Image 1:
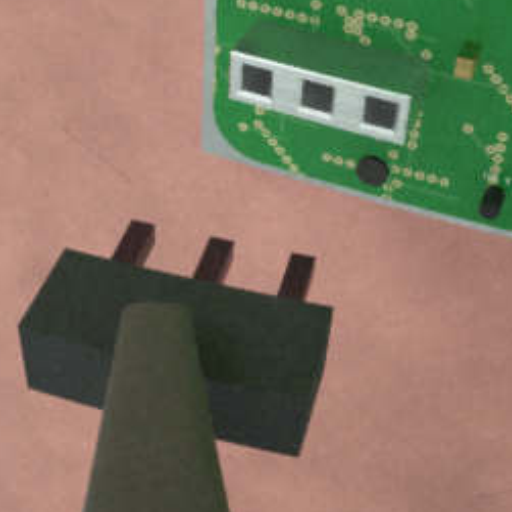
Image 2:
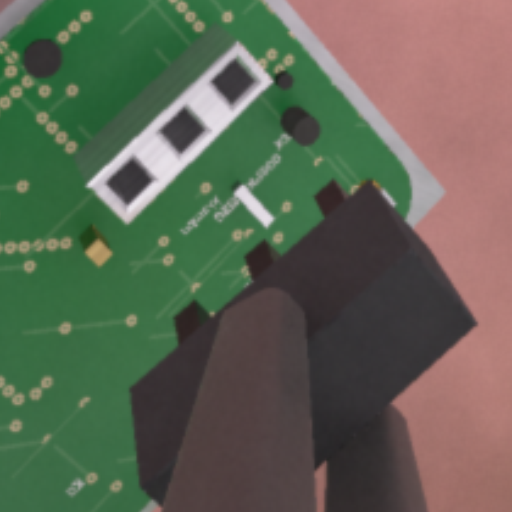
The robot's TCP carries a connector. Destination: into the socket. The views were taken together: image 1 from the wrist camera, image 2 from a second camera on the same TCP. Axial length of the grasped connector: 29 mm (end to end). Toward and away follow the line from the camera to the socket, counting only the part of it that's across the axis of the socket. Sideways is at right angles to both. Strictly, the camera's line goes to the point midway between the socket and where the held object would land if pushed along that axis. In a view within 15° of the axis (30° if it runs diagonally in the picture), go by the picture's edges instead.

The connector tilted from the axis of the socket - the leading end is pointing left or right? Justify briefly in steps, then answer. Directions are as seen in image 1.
Leading end at (221, 247)
10 mm back along its center line: (201, 294)
If it were straight, that would be at (190, 290)
The difference has a component of 11.8 px right
At about 7.2 px/mm, that's 11.8 / 7.2 = 1.6 mm
Its back end leans asin(1.6 / 10) = 9° that way, so its leading end points left
So: Left
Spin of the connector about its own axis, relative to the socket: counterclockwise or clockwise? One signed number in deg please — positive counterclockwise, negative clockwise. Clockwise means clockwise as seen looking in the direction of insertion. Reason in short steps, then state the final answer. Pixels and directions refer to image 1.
Across its leading end, its midline runs from (132, 227) to (315, 265)
Matched to the socket, that would run from (132, 227) to (315, 265)
So it's rolled about 0°
So: 0
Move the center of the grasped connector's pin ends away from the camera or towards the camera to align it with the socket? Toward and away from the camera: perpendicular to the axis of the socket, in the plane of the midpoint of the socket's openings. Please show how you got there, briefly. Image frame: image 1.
Image 1: leading end at (221, 247), socket at (315, 99)
Image 2: leading end at (262, 255), socket at (183, 132)
Let g be the gap along the axis, d the offset away from image 1's camera, and s the offset to the right in image 1
s ≈ 1.5 mm
In image 1 it looks 25.4 mm out along the axis: 0.61 g + 0.79 d - 0.01 s = 25.4
In image 2 it looks 19.1 mm out along the axis: 0.43 g - 0.85 d - 0.31 s = 19.1
Solving: g = 43.2 mm, d = -1.2 mm
So: Away
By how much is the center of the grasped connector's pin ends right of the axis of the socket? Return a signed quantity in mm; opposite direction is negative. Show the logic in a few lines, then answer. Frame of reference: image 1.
Leading end at (221, 247), socket at (315, 99)
Gap along the axis ≈ 43.4 mm
Pushed straight in, it lands at (325, 99)
Its miss has a component of 8.4 px right
Scale that way ≈ 5.52 px/mm
Offset = 8.4 / 5.52 = 1.5 mm
So: 1.5
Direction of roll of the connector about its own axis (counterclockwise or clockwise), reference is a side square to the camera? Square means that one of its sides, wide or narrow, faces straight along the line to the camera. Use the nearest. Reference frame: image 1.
Counterclockwise
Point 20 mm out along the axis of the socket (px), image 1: (272, 160)
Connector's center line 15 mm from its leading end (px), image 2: (287, 325)
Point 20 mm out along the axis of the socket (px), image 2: (218, 176)
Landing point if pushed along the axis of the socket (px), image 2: (177, 143)
